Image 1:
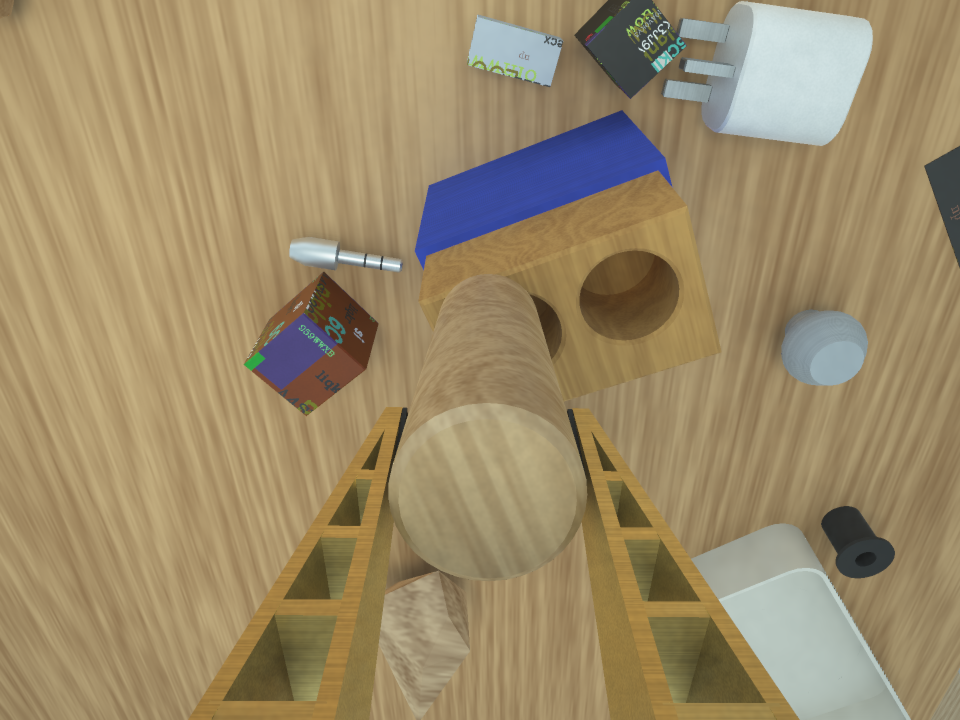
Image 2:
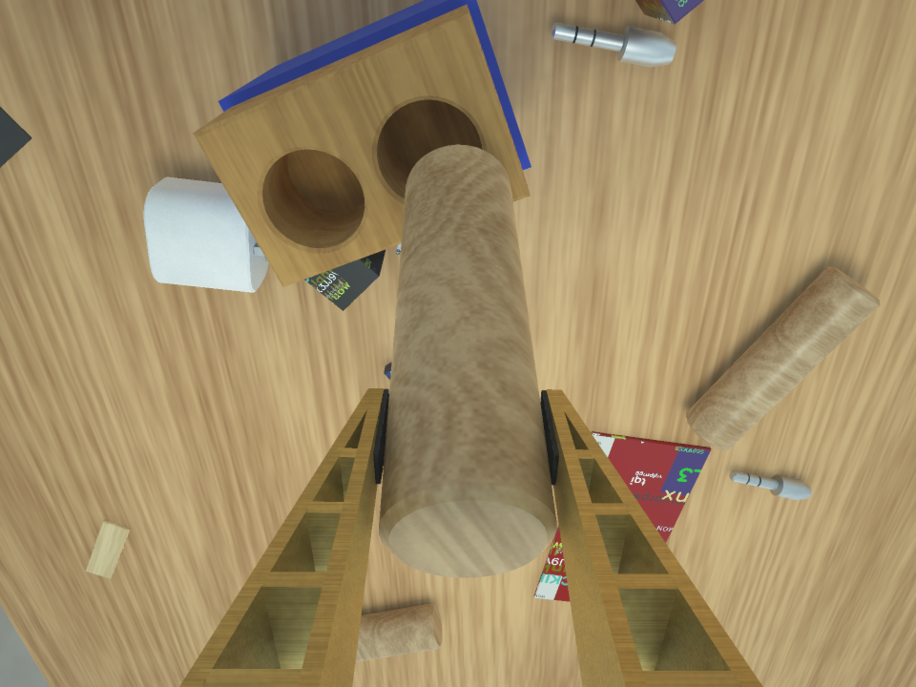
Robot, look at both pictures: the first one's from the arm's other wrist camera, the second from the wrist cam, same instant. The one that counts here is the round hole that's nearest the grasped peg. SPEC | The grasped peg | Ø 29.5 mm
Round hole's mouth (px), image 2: (429, 156)
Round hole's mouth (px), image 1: (514, 337)
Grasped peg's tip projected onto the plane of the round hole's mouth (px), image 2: (458, 184)

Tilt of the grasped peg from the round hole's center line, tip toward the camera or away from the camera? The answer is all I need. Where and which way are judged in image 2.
Toward
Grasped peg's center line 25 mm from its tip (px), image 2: (459, 242)

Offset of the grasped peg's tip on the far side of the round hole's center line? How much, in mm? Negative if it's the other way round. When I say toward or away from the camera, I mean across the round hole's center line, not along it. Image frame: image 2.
7.5

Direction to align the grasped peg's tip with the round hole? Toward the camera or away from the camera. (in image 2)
Toward
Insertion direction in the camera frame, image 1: [0.00, -0.52, 0.86]
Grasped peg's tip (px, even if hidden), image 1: (488, 322)
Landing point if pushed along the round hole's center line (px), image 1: (488, 314)
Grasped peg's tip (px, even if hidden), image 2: (458, 190)

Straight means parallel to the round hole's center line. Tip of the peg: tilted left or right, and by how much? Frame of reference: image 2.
Left by 2°

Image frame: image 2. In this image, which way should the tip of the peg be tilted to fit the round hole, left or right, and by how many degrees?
Right, 2 degrees

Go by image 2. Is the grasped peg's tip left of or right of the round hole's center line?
Right

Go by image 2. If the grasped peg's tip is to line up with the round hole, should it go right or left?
Left
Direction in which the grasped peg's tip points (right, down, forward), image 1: [0.01, -0.30, 0.95]

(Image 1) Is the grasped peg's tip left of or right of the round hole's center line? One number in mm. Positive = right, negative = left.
-7.5

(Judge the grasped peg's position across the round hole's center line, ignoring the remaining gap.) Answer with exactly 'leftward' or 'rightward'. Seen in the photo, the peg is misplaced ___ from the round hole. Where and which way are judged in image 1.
leftward

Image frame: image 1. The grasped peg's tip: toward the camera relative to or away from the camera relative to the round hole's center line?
Toward
